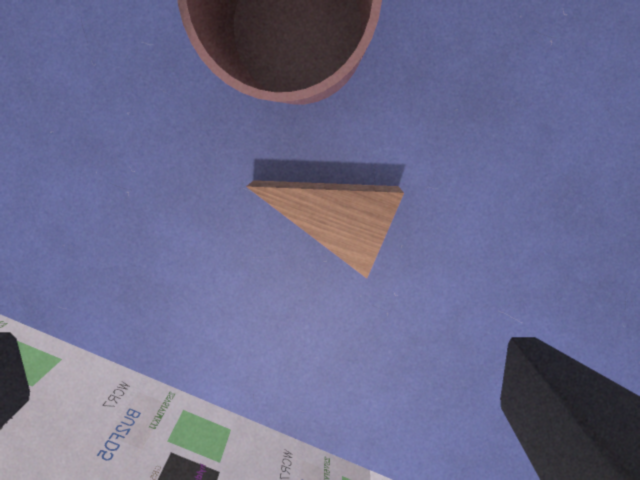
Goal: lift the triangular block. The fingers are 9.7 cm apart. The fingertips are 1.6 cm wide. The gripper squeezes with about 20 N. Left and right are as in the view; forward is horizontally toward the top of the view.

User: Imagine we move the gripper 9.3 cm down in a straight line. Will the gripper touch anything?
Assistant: No.
